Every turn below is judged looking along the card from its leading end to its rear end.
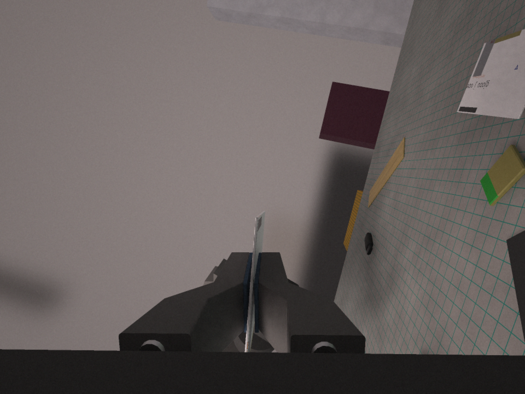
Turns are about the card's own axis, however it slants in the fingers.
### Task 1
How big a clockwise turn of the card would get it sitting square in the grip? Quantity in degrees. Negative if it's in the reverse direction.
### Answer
5
